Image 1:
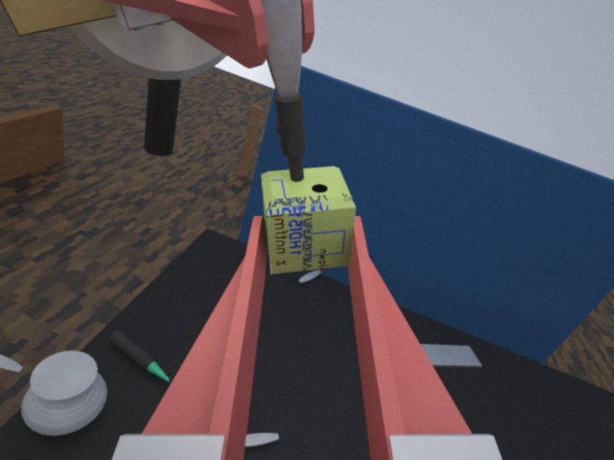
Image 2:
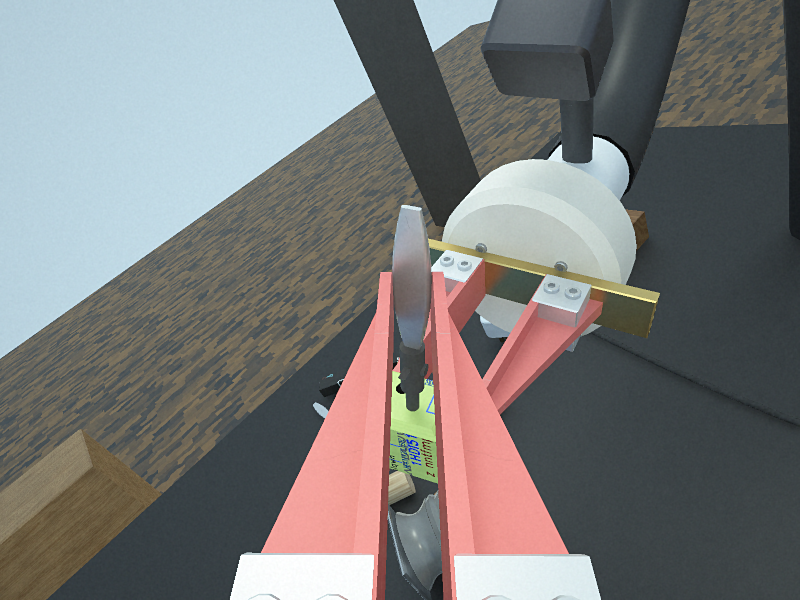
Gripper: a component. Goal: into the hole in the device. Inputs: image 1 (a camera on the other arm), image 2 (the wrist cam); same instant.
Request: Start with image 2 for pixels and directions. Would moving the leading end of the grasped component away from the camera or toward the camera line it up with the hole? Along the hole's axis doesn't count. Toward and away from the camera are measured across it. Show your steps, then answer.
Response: Image 2: leading end at (412, 406), hole at (403, 388)
Image 1: leading end at (297, 178), hole at (319, 188)
Let g be the gap along the axis, d the offset away from image 2's camera, and s the offset to the right in image 2
s ≈ 1.9 mm
In image 2 it looks -5.6 mm out along the axis: 0.66 g + 0.75 d - 0.01 s = -5.6
In image 1 it looks 2.8 mm out along the axis: 0.84 g - 0.42 d - 0.36 s = 2.8
Solving: g = 0.3 mm, d = -7.7 mm
=> Away
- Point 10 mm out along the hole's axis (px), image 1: (320, 156)
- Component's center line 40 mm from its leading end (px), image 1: (280, 25)
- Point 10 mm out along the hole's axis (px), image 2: (399, 365)
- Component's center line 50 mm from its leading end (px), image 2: (411, 264)
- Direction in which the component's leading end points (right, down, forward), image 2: [0.02, 0.78, 0.63]
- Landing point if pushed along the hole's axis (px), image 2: (412, 407)
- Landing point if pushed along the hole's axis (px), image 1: (297, 179)

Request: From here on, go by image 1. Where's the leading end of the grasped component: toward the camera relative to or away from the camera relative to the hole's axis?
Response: Away

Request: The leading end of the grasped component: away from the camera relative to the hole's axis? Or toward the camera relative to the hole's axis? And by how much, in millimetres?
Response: Away, 4.8 mm

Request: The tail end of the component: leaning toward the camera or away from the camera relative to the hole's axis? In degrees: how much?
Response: Toward, 3 degrees

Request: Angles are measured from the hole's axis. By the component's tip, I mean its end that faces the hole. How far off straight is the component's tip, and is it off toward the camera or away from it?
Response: 3°, away from the camera
